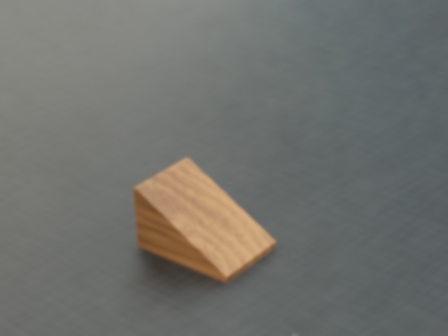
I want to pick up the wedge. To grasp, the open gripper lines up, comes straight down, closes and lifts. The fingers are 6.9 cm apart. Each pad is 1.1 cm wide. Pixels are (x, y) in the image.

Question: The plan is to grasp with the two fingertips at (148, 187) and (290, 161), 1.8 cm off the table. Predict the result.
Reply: A finger catches its edge, and pushes it aside.
